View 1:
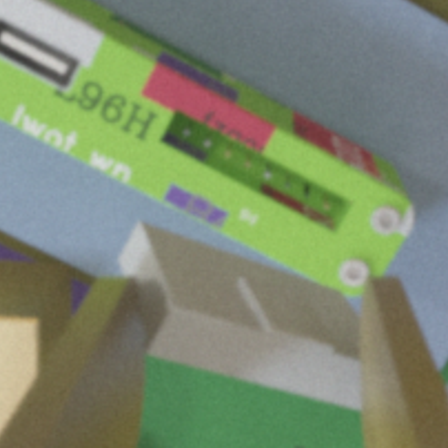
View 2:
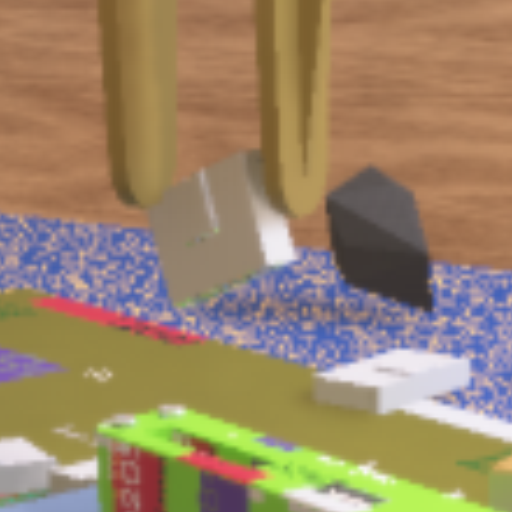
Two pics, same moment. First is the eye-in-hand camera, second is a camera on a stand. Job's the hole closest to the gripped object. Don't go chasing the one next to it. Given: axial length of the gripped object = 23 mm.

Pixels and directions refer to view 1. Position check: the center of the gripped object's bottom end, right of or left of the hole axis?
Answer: Left
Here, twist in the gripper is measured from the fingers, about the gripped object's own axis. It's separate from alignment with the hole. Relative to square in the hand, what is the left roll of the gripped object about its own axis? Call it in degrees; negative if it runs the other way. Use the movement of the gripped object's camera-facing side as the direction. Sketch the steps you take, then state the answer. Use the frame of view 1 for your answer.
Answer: Across its leading end, its midline runs from (225, 292) to (246, 256)
Square in the fingers, that would run from (236, 293) to (235, 256)
So it's rolled about 31° right
Answer: -31
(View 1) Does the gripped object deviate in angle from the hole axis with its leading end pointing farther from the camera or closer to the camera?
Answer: Closer
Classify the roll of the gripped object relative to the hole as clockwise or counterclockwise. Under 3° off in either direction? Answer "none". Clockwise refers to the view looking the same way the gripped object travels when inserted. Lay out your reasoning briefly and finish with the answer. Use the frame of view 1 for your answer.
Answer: Across its leading end, its midline runs from (225, 292) to (246, 256)
Matched to the hole, that would run from (225, 292) to (245, 256)
So it's rolled about 1° clockwise
Answer: none
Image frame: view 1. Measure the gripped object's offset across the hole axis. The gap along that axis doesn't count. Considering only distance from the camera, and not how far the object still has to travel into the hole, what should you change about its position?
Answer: Move it closer to the camera
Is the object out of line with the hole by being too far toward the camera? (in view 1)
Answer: No
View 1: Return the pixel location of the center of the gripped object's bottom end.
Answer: (235, 274)
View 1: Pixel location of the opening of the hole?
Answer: (257, 172)
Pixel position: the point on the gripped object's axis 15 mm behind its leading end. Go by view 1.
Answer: (267, 331)
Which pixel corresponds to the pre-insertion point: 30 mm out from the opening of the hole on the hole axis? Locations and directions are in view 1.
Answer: (252, 226)
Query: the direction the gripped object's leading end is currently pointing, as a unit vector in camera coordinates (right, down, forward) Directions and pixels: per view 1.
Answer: [-0.34, -0.45, 0.83]
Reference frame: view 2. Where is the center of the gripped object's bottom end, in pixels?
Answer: (232, 285)
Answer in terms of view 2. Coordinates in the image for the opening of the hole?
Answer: (209, 447)
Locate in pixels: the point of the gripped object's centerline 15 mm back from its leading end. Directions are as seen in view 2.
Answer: (213, 212)
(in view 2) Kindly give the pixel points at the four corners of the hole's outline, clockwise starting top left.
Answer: (142, 432), (171, 426), (280, 462), (250, 469)
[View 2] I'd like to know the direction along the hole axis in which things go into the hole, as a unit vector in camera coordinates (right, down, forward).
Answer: [0.03, 0.99, 0.16]
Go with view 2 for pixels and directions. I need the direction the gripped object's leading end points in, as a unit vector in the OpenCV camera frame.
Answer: [0.26, 0.95, -0.15]
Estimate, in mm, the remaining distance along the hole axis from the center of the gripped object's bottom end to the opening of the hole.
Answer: 31.2 mm
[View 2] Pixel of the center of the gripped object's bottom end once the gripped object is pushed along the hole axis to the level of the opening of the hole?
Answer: (237, 439)
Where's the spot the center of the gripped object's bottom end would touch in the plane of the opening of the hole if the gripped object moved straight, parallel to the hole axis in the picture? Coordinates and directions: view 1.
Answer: (244, 210)
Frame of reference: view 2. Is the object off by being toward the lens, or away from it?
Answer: Away from the lens, 5.4 mm.
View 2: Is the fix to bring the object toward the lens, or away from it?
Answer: Toward the lens, 5.4 mm.
